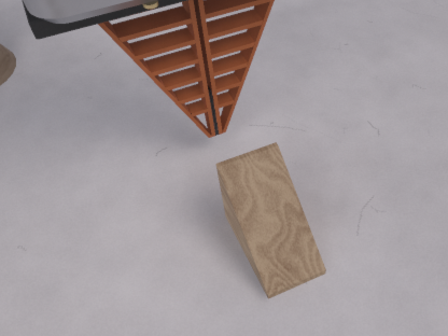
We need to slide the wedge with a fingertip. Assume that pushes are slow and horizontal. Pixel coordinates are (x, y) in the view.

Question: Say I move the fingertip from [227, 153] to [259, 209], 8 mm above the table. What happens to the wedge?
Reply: It slides along with almost no turn.
